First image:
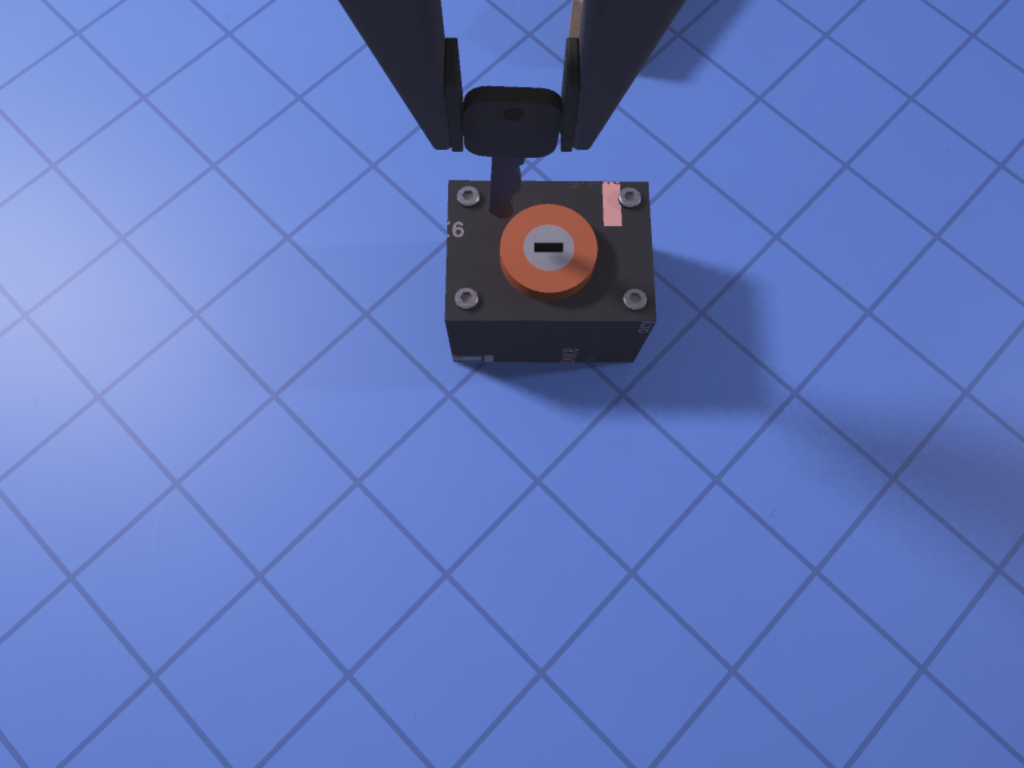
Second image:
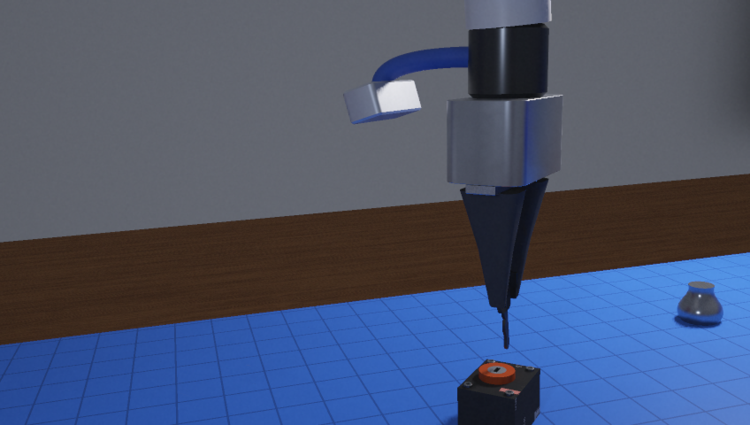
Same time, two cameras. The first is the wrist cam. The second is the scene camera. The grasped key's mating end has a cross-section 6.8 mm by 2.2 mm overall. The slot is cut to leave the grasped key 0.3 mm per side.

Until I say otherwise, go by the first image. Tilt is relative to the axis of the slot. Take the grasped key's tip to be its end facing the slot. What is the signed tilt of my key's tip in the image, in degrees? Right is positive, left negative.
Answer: -3°
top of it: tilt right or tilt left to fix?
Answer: left
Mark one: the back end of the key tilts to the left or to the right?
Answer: right
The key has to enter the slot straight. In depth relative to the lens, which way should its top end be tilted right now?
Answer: Away from the lens
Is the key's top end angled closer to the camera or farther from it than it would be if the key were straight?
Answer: It's angled closer to the camera.
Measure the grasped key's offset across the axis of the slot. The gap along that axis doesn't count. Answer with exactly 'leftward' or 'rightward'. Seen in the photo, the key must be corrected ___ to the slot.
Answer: rightward
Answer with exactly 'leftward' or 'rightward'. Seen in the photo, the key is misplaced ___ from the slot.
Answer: leftward
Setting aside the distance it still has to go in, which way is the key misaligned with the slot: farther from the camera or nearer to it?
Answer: Farther
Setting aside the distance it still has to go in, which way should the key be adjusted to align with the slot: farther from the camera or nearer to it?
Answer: Nearer
